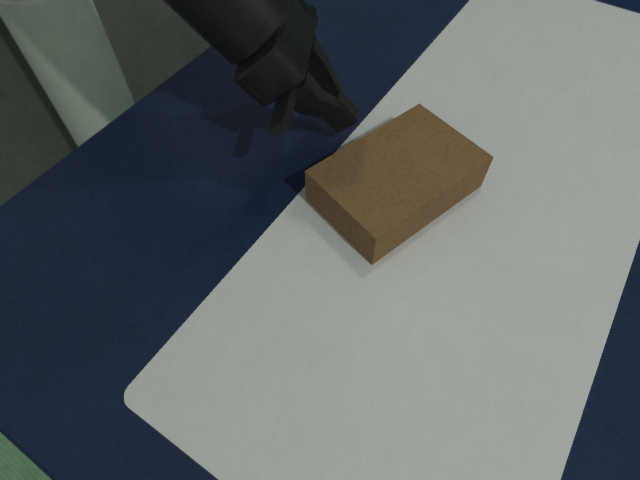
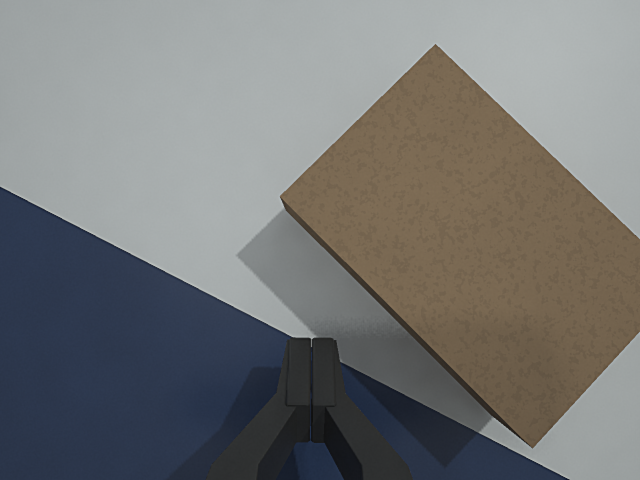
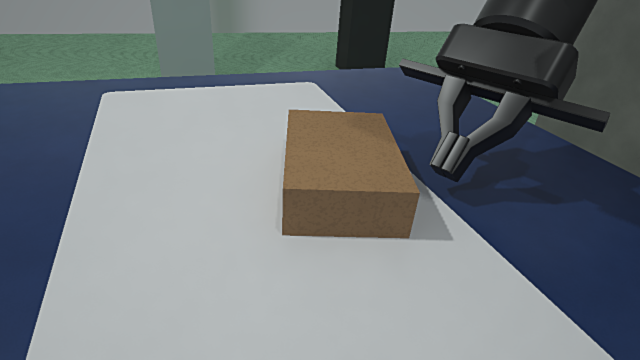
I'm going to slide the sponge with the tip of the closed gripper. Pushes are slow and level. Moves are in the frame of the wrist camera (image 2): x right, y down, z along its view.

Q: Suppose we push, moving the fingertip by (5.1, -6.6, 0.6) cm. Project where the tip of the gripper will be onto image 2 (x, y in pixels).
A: (460, 161)

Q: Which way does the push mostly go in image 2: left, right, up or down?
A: up

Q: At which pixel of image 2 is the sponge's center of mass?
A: (465, 242)

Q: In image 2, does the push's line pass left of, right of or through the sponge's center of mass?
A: Left of it

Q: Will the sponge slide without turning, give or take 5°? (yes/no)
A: no
